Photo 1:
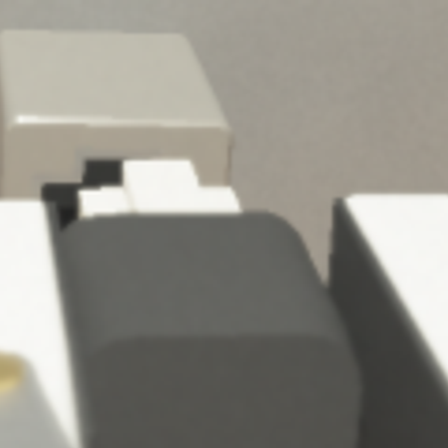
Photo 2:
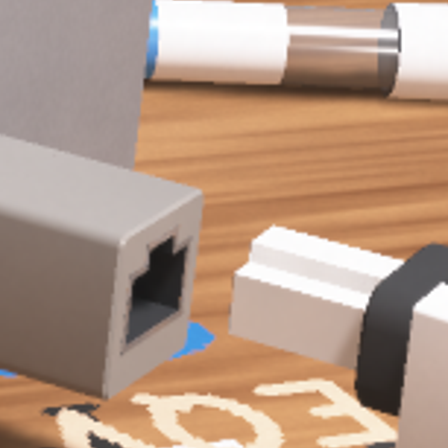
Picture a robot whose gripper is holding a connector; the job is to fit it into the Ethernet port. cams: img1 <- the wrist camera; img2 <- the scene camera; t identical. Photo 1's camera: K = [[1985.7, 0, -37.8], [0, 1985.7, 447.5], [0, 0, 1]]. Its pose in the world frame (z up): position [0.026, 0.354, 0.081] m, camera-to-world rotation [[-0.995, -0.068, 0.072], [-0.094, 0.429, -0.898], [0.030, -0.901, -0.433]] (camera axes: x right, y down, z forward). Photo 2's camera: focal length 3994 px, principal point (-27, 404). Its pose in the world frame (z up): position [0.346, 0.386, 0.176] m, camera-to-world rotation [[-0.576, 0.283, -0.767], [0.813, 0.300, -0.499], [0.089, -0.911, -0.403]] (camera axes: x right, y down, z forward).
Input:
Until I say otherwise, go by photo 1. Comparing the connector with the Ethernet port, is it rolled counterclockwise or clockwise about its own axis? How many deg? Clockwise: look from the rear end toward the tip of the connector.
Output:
2 deg counterclockwise
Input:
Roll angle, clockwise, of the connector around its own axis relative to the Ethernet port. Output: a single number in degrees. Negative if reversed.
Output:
-2
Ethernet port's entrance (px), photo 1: (113, 226)
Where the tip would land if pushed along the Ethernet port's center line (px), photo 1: (141, 189)
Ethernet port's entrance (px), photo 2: (156, 295)
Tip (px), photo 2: (255, 283)
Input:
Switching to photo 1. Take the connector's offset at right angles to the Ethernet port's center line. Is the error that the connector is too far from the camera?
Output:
No
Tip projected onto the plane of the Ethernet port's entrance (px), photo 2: (168, 259)
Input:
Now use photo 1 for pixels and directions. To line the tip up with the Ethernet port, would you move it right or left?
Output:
Left
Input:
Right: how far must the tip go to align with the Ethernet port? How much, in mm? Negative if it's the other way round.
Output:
-3.0
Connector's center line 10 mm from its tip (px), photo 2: (347, 309)
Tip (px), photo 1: (153, 228)
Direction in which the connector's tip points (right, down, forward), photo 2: [-0.87, -0.27, 0.41]
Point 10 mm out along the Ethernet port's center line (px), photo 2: (246, 320)
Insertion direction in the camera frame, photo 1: [-0.02, -0.43, 0.90]
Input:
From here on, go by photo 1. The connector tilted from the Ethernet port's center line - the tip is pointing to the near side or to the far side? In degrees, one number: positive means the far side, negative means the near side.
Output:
0
